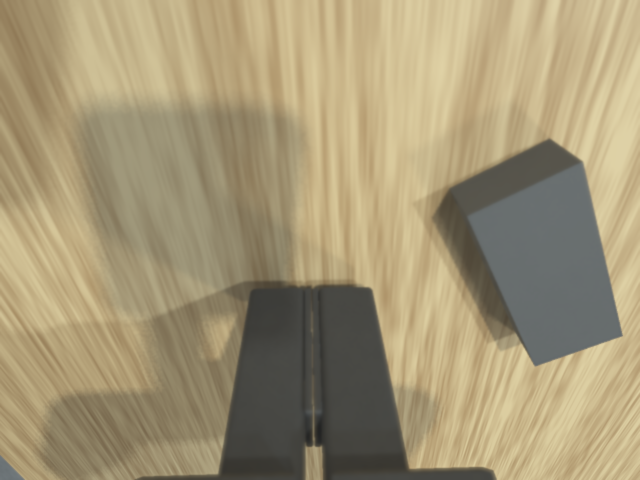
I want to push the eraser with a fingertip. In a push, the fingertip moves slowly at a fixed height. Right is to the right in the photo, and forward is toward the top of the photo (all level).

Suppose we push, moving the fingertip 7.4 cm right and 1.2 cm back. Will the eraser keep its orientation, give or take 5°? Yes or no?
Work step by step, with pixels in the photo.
The push goes from [311, 305] to [588, 333].
In the photo, it goes mostly right.
The center of mass is at [541, 266].
The push's line passes below the center of mass.
Pushing right, below the center of mass, turns it counterclockwise.
Answer: No
